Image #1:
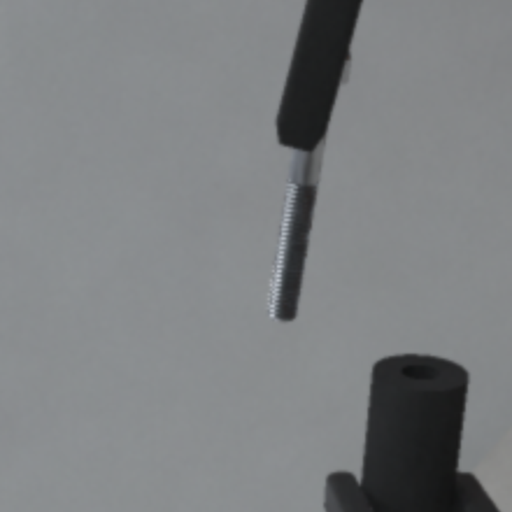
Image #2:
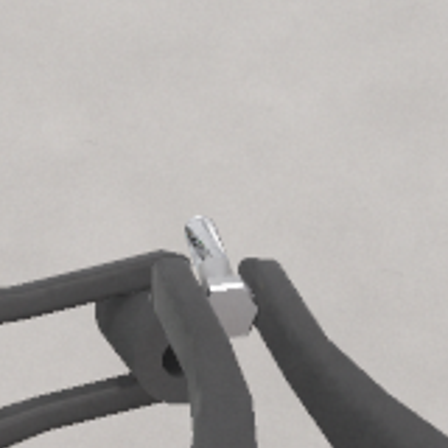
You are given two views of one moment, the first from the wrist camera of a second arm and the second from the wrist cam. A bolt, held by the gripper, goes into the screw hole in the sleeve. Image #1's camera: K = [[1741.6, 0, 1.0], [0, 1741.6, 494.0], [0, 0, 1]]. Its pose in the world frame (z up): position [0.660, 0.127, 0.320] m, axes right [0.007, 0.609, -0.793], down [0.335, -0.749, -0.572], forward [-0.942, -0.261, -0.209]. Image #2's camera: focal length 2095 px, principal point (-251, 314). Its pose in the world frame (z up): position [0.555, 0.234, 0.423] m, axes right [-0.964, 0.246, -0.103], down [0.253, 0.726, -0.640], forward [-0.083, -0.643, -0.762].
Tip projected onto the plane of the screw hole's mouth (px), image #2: (189, 221)
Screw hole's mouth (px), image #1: (420, 372)
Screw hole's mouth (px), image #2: (180, 359)
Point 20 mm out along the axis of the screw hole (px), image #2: (227, 412)
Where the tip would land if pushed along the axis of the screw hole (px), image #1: (278, 359)
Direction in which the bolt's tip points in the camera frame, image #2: [0.11, -0.29, 0.95]
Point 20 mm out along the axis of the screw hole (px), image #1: (443, 169)
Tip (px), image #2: (199, 229)
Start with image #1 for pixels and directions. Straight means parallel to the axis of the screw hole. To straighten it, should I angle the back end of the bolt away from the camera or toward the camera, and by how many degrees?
Away from the camera, 7 degrees
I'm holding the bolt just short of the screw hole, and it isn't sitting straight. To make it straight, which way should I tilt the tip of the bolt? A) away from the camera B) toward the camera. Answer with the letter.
B
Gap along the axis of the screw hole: 5 mm
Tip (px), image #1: (281, 315)
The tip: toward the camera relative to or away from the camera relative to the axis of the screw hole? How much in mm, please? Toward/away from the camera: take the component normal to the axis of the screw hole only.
0 mm
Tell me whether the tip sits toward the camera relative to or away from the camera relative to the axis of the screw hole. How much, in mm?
0 mm
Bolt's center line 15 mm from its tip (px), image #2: (215, 273)
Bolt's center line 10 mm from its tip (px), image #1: (296, 221)
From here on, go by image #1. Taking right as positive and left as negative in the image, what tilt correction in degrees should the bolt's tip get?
5°
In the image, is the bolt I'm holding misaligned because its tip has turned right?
No
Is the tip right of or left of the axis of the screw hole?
Left
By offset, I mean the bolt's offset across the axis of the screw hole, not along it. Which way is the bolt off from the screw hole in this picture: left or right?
left
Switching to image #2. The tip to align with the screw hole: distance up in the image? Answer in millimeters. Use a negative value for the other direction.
-14
